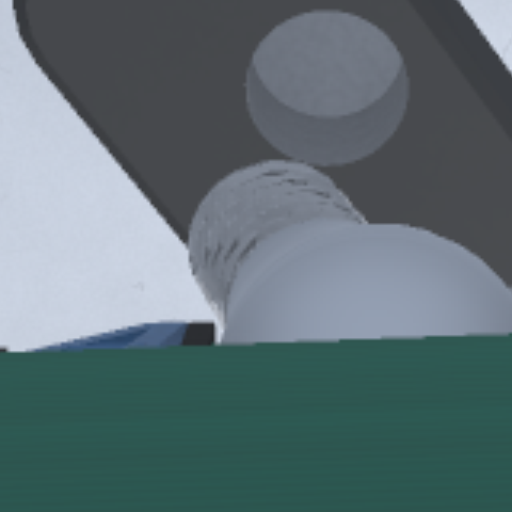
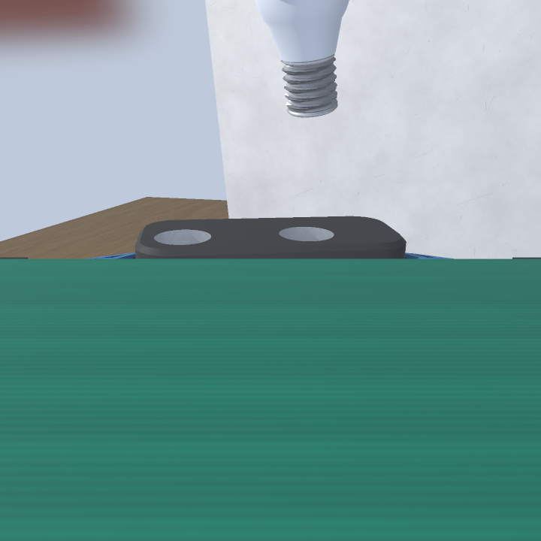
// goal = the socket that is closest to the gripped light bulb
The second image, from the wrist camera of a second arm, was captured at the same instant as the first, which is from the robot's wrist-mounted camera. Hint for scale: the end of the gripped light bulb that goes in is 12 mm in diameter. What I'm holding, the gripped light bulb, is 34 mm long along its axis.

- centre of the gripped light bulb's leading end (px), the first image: [268, 238]
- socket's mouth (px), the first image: [326, 89]
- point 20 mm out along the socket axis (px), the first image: [325, 177]
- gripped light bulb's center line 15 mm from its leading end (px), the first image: [330, 323]
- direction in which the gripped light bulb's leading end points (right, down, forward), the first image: [-0.31, -0.39, 0.87]
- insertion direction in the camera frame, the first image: [-0.02, -0.41, 0.91]
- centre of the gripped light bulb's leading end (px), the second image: [312, 109]
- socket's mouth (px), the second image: [306, 233]
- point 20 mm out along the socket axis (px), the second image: [309, 148]
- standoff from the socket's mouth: 28.3 mm
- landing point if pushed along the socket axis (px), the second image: [308, 229]
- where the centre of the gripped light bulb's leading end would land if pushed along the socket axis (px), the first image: [277, 105]
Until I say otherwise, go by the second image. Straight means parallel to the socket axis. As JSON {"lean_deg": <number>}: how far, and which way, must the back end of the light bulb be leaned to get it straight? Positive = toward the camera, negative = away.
{"lean_deg": -16}
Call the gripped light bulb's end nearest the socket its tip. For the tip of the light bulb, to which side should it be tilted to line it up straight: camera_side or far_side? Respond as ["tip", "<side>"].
["tip", "camera_side"]
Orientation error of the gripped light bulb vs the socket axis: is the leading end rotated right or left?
right
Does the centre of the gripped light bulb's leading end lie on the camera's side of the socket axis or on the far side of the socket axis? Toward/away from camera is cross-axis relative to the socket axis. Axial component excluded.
far side
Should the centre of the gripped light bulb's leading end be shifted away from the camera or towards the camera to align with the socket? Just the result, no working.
towards
